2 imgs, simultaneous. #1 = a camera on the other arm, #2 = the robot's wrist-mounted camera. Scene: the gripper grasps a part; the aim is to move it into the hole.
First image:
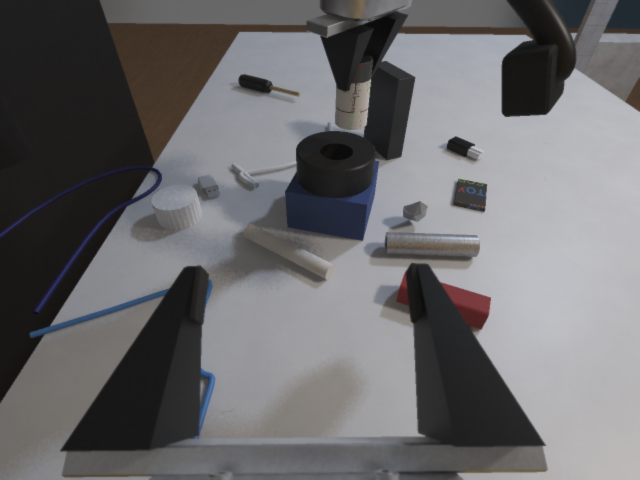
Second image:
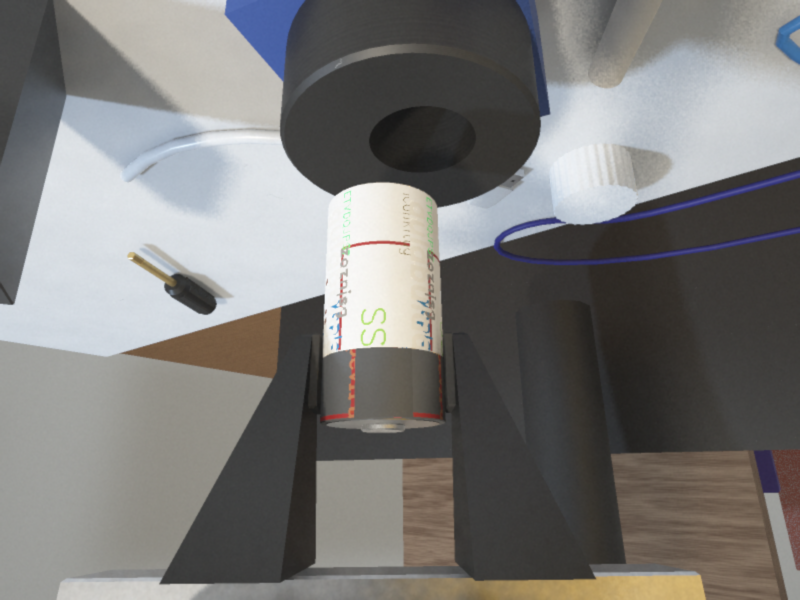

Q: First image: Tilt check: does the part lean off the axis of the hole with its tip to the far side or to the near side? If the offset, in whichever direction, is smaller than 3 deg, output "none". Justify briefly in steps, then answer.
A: Tip at (350, 123)
30 mm back along its center line: (353, 85)
If it were straight, that would be at (353, 85)
The difference has a component of 0.0 px to the near side
At about 0.48 px/mm, that's 0.0 / 0.48 = 0.0 mm
Its rear end leans asin(0.0 / 30) = 0° that way
Answer: none
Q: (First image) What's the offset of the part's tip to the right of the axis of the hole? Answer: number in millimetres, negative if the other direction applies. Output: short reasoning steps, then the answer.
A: Tip at (350, 123), hole at (336, 151)
Gap along the axis ≈ 23.4 mm
Pushed straight in, it lands at (348, 148)
Its miss has a component of 12.1 px right
Scale that way ≈ 1.17 px/mm
Offset = 12.1 / 1.17 = 10.3 mm
Answer: +10.3
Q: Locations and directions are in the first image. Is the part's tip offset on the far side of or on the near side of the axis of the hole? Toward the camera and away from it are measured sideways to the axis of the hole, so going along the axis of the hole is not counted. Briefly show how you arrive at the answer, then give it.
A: The first image: tip at (350, 123), hole at (336, 151)
The second image: tip at (383, 210), hole at (422, 142)
Let g be the gap along the axis, d the offset away from the first image's camera, and s the offset to the right in the first image
s ≈ 10.4 mm
In the first image it looks 23.0 mm out along the axis: 0.87 g + 0.49 d - 0.01 s = 23.0
In the second image it looks -9.8 mm across the axis (right is positive): -0.87 d - 0.49 s = -9.8
Solving: g = 23.5 mm, d = 5.4 mm
Answer: far side
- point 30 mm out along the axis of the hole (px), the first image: (338, 117)
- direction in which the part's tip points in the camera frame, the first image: [-0.01, 0.73, 0.68]
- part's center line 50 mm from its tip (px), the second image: (383, 424)
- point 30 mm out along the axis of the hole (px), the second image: (425, 245)
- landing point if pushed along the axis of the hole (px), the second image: (383, 129)
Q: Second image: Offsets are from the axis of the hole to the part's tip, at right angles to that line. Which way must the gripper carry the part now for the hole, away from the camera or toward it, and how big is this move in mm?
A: Away from the camera, 5.9 mm.
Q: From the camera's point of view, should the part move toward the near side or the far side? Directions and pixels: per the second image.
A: Toward the far side.
